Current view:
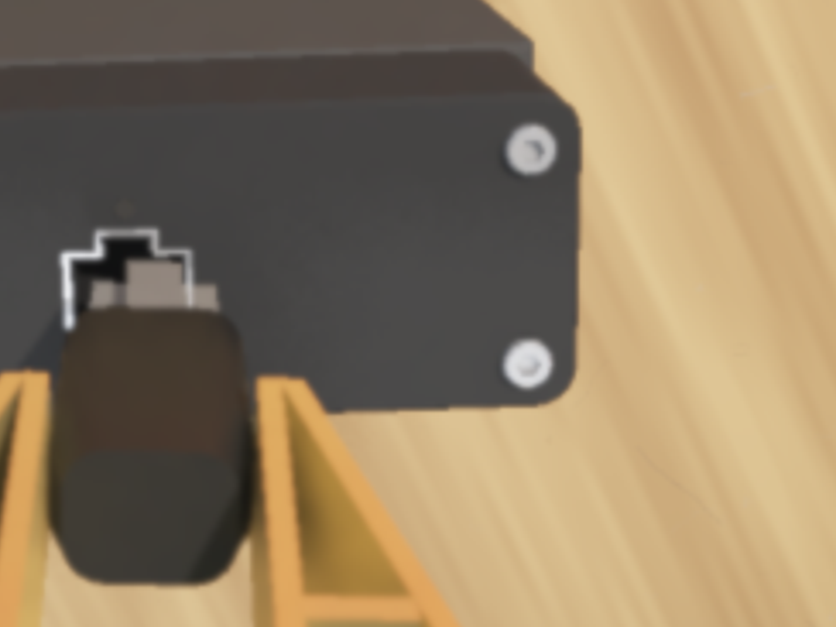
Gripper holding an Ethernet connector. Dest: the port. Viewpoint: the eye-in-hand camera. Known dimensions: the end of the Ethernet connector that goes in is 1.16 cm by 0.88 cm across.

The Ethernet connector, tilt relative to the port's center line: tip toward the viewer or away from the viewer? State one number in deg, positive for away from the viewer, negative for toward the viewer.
0.0
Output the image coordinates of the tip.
(154, 316)
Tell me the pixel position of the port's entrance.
(128, 288)
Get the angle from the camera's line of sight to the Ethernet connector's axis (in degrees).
19.8
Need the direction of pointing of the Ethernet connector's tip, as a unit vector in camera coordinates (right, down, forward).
[0.00, -0.23, 0.97]
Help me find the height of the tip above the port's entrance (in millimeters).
8.4
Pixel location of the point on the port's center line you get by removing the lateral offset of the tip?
(126, 316)
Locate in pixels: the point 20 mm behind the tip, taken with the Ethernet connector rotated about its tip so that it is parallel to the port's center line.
(152, 396)
